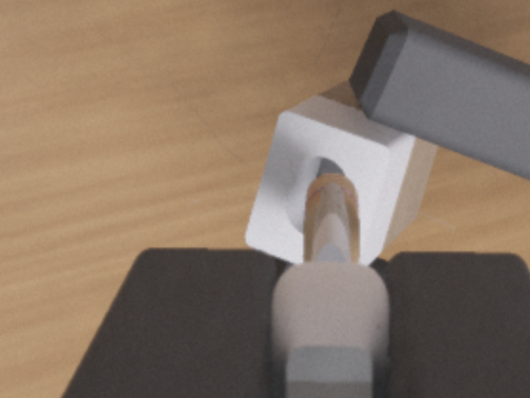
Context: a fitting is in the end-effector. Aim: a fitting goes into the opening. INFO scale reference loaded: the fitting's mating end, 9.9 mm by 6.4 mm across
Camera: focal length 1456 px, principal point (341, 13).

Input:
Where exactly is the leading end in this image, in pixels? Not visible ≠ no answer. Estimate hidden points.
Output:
(331, 211)
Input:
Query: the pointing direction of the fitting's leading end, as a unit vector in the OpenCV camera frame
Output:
[0.00, -0.09, 1.00]
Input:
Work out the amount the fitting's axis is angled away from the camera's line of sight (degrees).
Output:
13°
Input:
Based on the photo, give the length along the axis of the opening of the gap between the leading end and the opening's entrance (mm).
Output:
10.1 mm
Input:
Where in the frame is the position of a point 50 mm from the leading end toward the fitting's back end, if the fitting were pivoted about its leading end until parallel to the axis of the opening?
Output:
(166, 340)
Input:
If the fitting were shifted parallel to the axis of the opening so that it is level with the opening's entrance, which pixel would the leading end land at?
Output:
(355, 193)
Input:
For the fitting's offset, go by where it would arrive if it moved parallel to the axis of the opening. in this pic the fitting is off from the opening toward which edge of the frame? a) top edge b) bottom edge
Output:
a
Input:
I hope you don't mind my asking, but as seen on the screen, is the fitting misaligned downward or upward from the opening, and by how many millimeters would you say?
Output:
Upward, 0.8 mm
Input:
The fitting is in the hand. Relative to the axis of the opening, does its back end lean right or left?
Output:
Right
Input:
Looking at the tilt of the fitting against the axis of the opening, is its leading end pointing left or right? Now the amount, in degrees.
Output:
Left, 17°
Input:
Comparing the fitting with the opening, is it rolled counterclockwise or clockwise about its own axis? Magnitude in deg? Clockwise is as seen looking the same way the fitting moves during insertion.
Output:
Counterclockwise, 16°
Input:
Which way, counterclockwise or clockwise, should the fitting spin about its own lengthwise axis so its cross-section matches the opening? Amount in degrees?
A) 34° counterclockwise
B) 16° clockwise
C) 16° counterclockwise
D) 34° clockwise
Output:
B
